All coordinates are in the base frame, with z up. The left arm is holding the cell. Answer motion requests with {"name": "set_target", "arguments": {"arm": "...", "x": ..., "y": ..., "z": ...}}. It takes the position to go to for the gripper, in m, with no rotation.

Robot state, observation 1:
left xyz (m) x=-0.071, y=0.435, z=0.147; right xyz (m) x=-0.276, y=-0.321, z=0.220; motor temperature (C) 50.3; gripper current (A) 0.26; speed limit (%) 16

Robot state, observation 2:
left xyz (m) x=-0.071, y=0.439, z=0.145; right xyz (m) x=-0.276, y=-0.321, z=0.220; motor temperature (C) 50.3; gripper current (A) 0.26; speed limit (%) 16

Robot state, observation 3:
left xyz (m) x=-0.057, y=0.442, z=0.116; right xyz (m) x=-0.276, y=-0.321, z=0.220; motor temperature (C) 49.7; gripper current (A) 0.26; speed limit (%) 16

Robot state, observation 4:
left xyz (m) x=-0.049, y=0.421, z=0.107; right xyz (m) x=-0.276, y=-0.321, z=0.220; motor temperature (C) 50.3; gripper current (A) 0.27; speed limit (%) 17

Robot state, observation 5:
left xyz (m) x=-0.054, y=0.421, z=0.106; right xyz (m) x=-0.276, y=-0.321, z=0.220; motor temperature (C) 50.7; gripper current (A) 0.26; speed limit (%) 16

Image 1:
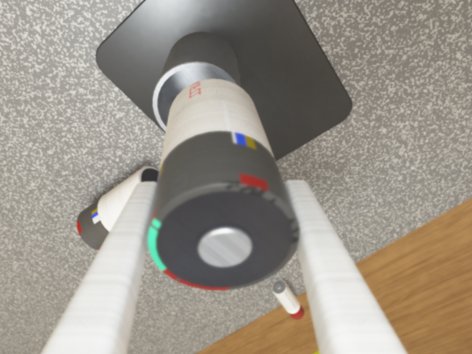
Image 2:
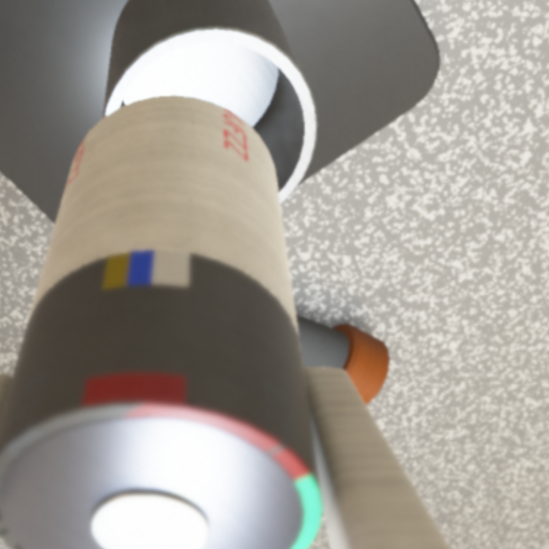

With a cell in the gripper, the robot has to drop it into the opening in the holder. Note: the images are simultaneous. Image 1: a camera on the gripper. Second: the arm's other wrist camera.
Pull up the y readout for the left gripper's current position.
0.421
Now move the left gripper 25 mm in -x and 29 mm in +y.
{"name": "set_target", "arguments": {"arm": "left", "x": -0.079, "y": 0.450, "z": 0.106}}
